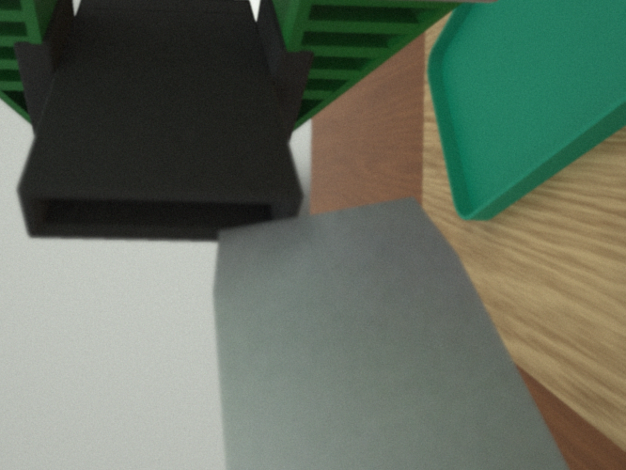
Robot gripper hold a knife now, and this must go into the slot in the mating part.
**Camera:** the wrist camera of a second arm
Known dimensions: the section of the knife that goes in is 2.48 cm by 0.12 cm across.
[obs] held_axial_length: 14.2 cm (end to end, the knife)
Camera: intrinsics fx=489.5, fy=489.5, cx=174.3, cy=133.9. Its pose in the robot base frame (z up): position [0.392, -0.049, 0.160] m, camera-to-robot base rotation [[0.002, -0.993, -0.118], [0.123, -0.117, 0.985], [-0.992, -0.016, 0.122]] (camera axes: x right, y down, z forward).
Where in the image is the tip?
(313, 215)
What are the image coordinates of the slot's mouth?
(160, 218)
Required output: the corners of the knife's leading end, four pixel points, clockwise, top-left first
(222, 230), (410, 196), (409, 200), (223, 233)
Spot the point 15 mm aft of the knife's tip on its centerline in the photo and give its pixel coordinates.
(348, 343)
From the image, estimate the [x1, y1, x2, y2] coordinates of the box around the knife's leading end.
[222, 196, 410, 233]
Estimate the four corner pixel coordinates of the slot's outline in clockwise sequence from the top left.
(37, 202), (283, 208), (276, 234), (42, 229)
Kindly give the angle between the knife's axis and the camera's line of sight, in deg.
53
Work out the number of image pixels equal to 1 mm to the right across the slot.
8.3
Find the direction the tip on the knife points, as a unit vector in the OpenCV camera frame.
[-0.01, -0.67, 0.74]
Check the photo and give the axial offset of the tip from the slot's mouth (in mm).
1
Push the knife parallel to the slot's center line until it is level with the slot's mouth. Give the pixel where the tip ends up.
(312, 211)
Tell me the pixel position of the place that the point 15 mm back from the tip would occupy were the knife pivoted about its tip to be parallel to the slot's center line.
(348, 340)
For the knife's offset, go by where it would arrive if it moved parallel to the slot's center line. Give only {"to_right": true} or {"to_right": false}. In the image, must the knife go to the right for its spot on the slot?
{"to_right": false}
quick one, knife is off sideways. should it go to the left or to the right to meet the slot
to the left
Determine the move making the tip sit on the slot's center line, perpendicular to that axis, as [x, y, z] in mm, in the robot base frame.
[-1.1, -1.5, 17.7]
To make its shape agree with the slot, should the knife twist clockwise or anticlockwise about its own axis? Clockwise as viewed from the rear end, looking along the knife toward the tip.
clockwise
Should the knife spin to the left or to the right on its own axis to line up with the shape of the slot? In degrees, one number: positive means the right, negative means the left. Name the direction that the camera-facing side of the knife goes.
18
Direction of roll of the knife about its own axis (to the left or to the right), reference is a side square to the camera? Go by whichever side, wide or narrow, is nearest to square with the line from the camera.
right
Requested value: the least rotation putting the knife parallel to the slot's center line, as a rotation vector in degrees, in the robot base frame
[0, 0, 2]
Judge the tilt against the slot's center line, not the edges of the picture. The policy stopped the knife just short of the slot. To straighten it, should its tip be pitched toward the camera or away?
Its tip should be pitched away from the camera.
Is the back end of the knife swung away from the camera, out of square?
Yes
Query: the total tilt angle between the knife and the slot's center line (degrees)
2
